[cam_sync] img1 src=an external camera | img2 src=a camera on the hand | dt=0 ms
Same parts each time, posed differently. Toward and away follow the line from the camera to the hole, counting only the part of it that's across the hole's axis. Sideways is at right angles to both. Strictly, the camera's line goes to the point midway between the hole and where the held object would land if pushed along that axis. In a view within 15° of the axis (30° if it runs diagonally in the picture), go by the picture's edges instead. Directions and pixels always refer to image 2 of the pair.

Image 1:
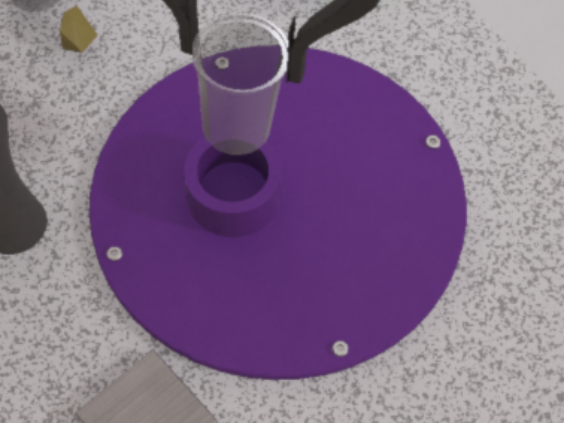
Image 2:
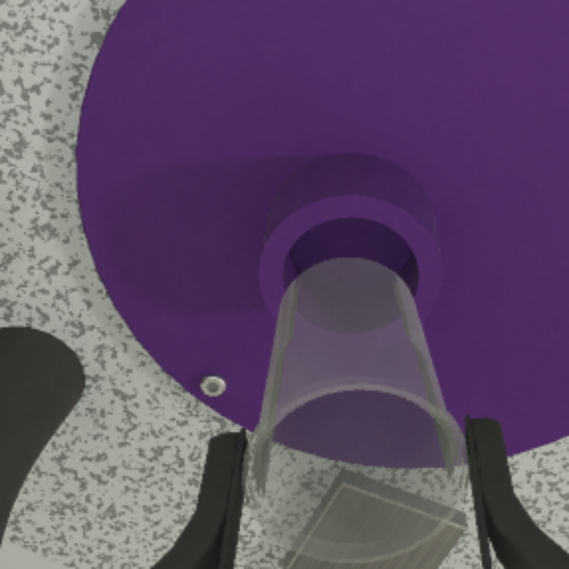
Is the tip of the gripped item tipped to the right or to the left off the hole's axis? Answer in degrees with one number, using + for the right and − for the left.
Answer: -2.2

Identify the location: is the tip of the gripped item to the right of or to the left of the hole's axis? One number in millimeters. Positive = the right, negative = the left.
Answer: -0.6

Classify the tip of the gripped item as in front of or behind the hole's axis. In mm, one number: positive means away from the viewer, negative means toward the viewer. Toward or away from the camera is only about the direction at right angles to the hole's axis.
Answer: -6.0

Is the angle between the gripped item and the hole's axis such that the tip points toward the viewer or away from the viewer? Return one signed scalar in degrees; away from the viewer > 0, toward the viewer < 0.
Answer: 2.2

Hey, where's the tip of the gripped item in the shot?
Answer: (347,317)

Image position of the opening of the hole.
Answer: (351,277)

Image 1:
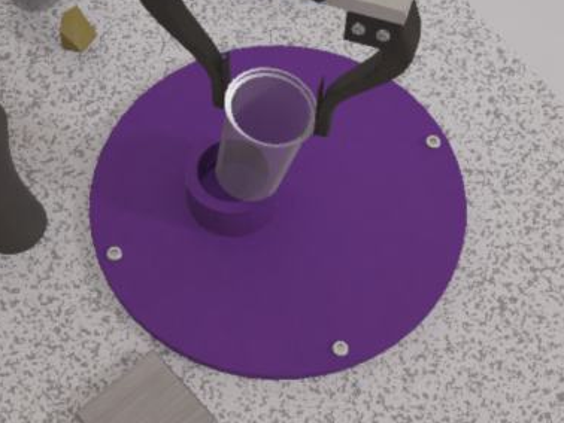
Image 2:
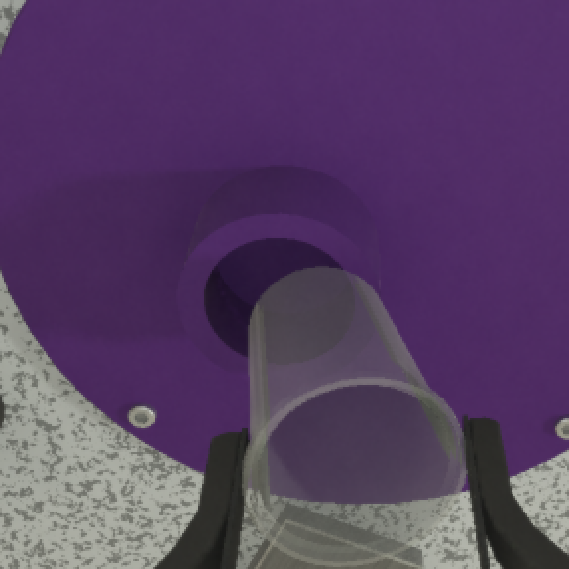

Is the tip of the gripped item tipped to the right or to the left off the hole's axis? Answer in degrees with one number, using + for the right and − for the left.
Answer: -8.9

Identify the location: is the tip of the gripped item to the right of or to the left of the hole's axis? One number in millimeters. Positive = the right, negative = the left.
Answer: 8.2

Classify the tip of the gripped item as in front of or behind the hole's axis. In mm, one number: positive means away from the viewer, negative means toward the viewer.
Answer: 1.2

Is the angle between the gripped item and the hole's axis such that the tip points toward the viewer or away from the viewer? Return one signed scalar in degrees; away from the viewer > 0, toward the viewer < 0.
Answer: 6.1

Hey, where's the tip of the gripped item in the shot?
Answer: (317,328)

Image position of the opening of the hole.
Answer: (279,303)

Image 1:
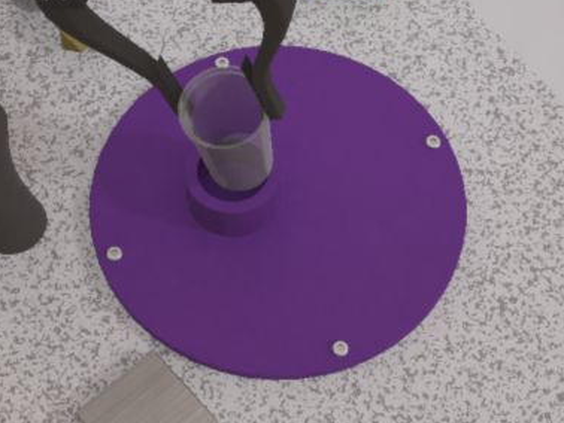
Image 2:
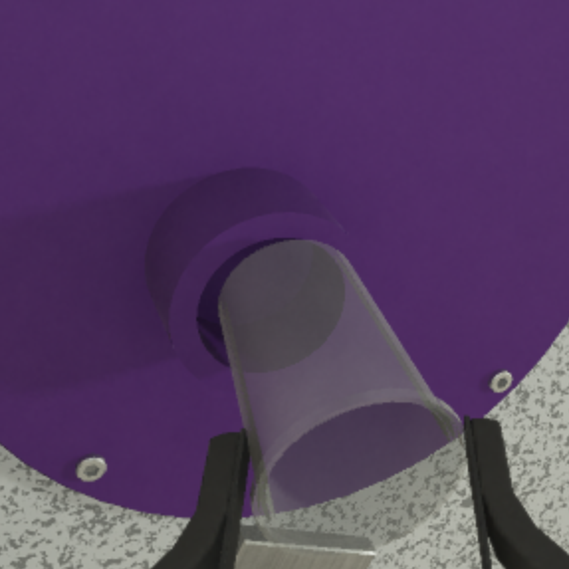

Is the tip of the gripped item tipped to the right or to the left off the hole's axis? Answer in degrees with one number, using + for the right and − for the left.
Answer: 7.3

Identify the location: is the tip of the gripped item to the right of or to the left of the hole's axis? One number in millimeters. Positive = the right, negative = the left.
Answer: 3.5

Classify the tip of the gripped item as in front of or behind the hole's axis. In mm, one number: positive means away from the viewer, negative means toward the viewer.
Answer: -2.3

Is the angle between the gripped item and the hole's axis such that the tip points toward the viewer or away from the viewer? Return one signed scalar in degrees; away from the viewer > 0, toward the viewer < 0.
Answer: -4.8

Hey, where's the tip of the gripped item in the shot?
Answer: (288,297)

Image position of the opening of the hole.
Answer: (273,307)

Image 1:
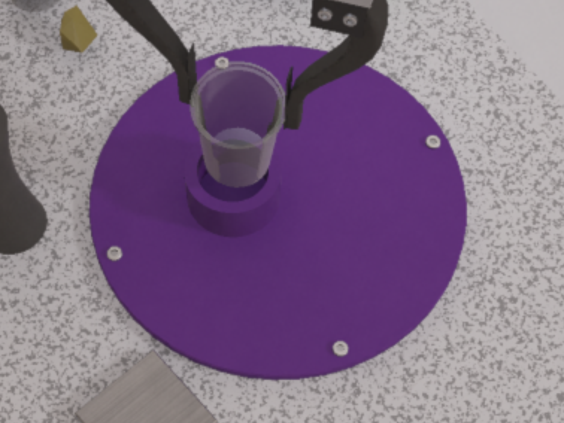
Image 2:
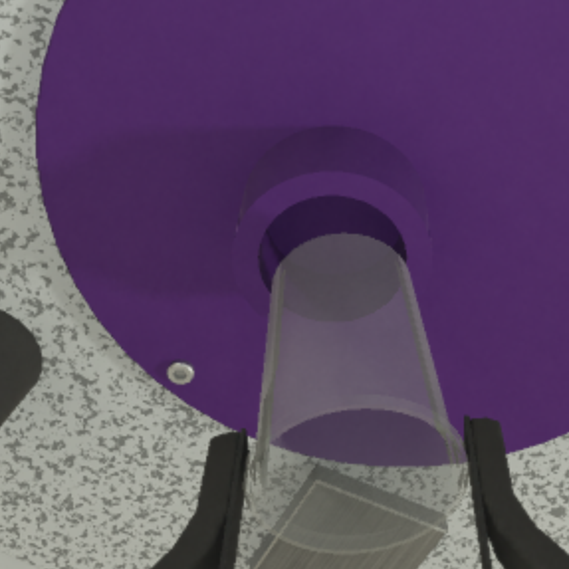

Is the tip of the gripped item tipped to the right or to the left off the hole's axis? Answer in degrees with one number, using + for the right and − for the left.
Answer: -3.9

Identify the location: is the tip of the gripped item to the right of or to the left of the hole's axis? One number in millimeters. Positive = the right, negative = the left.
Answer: 2.0

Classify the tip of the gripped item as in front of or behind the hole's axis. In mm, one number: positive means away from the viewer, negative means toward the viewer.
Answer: -0.5

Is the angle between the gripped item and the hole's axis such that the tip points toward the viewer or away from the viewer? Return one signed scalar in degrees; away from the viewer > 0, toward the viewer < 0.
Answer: -6.7

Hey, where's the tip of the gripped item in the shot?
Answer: (341,289)

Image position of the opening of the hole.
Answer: (332,261)

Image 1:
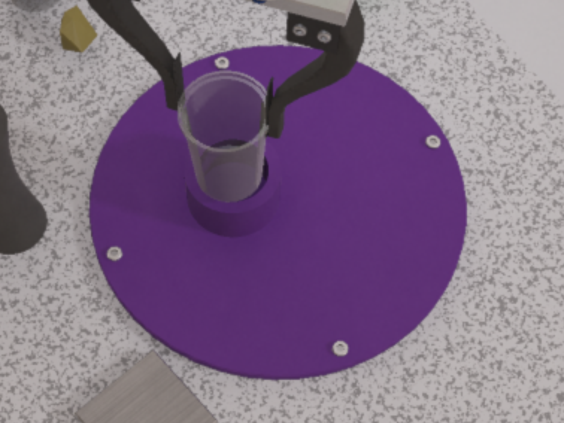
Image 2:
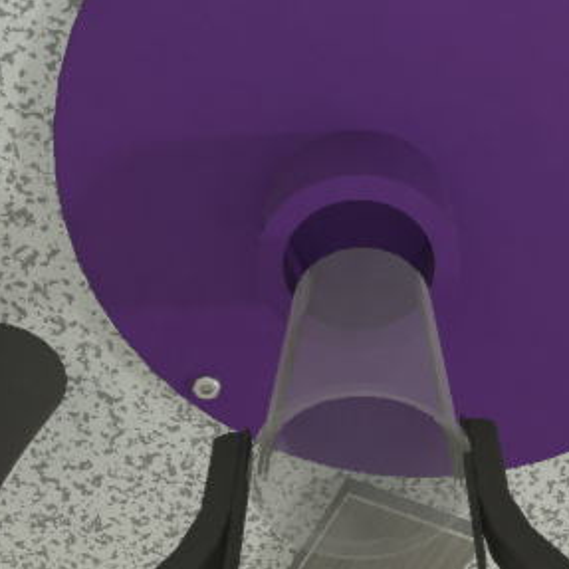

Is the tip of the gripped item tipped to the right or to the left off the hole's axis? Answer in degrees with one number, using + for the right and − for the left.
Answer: 0.3

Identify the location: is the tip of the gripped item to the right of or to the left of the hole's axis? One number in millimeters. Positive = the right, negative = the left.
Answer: 0.6

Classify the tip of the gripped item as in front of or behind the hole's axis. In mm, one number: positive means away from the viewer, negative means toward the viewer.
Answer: 5.3

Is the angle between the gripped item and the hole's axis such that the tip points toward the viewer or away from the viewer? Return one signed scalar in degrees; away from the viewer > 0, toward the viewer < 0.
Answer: -1.5

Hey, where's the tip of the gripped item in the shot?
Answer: (362,306)

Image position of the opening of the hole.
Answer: (359,267)

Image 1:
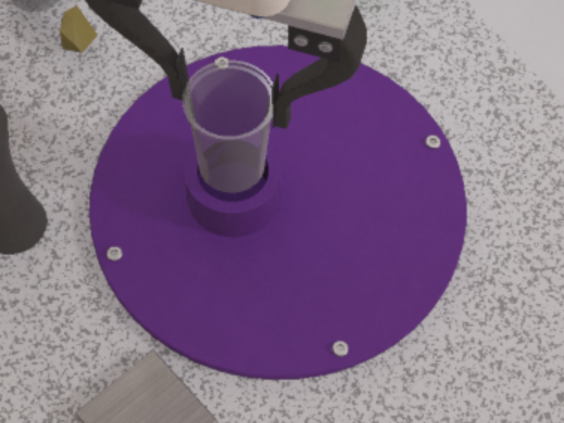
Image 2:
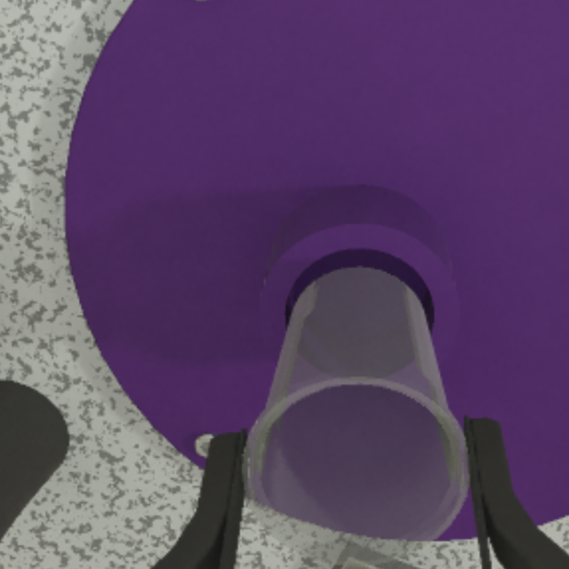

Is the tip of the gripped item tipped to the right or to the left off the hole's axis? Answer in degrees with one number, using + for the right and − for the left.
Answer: 0.0

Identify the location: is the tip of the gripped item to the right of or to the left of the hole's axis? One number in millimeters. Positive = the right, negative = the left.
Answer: -0.3

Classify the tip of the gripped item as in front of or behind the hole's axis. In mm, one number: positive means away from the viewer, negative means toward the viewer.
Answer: 0.2

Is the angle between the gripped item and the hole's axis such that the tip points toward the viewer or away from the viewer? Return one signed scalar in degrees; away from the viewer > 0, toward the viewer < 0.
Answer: 0.0

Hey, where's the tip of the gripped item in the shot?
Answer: (358,328)

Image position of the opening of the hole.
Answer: (359,316)
